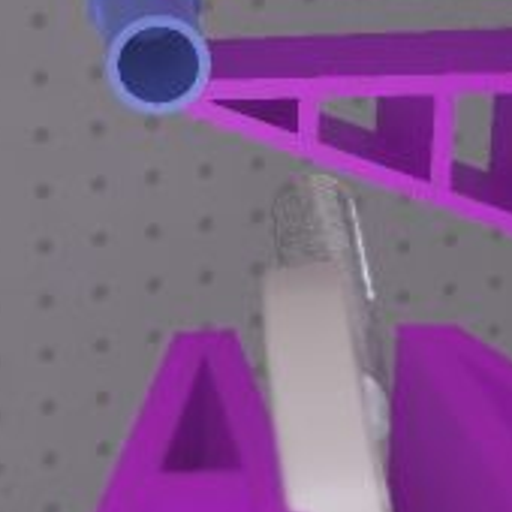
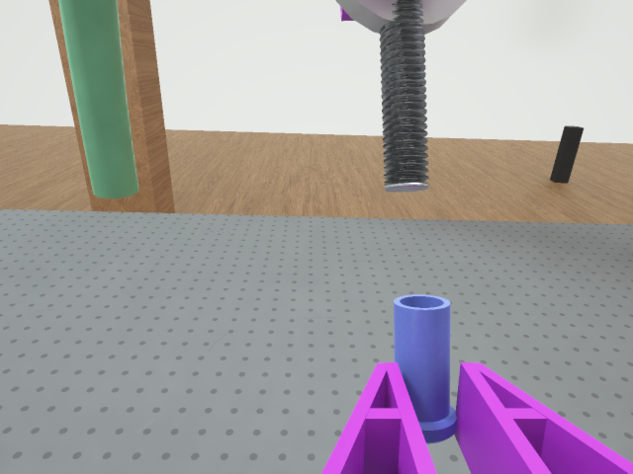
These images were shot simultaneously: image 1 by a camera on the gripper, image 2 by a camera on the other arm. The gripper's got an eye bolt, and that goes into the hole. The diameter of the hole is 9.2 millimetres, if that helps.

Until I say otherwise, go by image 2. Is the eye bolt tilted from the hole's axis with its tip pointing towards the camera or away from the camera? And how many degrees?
8° towards

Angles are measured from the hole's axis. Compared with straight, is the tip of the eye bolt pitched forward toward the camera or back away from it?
The tip is pitched forward toward the camera.

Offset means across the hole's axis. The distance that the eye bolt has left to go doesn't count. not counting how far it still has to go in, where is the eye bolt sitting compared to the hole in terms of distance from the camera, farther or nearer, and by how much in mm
nearer, 13.9 mm

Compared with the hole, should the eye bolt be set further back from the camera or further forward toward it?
Further back

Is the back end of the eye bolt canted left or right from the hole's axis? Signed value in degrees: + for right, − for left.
-1
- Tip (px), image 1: (311, 209)
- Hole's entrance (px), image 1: (158, 65)
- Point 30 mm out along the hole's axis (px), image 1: (182, 176)
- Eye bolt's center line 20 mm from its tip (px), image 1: (324, 317)
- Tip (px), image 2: (406, 189)
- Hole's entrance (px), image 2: (421, 301)
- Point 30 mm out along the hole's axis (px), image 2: (421, 159)
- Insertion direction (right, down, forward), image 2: [0.03, 0.99, 0.12]
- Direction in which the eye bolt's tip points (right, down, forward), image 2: [0.02, 1.00, -0.02]
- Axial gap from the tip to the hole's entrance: 24.0 mm
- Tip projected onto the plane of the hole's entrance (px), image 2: (407, 322)
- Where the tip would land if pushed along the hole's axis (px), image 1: (271, 114)
